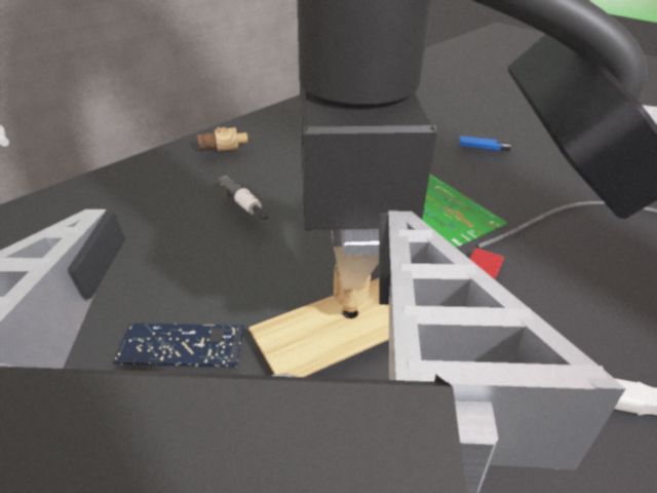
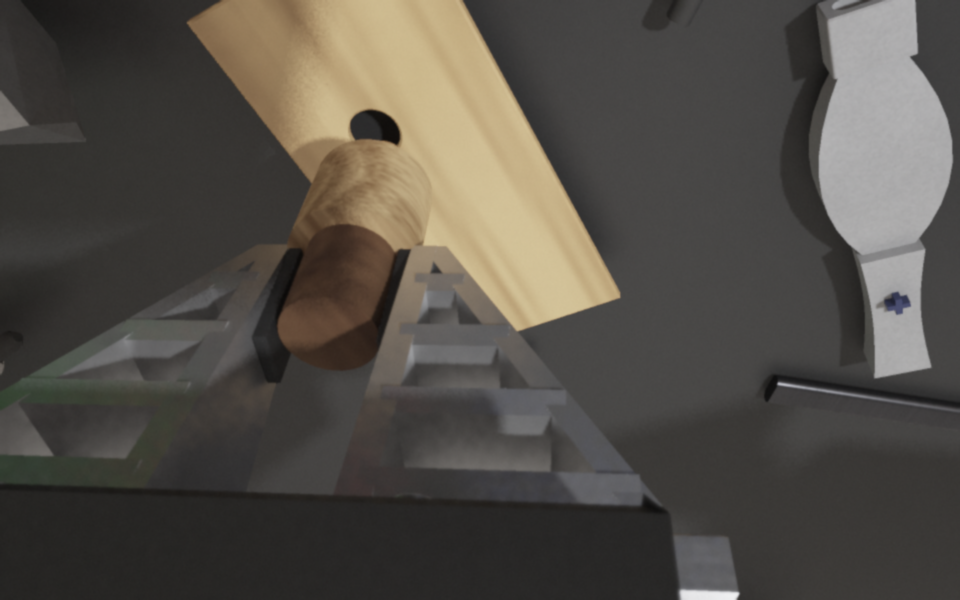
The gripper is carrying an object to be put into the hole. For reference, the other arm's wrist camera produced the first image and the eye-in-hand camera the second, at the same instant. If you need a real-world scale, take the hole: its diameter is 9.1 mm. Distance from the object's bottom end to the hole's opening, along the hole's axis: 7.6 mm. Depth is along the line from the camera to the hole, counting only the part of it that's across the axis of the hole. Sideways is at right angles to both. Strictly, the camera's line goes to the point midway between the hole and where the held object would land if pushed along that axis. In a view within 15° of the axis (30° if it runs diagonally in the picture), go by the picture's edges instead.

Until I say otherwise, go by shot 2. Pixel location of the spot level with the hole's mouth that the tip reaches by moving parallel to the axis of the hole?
x=391, y=137
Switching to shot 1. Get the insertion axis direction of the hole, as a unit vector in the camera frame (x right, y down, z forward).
[-0.02, 0.79, 0.62]
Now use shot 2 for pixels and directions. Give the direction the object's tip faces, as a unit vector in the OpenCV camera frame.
[0.07, -0.66, 0.74]
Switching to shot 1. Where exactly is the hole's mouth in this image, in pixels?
x=350, y=312
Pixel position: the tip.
x=350, y=306
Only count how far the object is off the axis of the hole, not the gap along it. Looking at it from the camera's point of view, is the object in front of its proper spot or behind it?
front
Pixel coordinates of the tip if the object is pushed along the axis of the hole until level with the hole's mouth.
x=349, y=316
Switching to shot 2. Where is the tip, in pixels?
x=383, y=161
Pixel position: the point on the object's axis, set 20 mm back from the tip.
x=360, y=234
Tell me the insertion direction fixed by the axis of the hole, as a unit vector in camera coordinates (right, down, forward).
[0.08, -0.66, 0.74]
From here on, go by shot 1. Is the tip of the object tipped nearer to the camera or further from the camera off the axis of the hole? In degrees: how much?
0°
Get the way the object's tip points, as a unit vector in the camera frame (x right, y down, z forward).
[-0.02, 0.78, 0.62]
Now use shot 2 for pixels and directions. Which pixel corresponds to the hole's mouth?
x=373, y=134
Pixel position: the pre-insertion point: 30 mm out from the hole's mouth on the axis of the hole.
x=335, y=240
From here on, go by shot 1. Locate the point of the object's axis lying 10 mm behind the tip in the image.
x=351, y=292
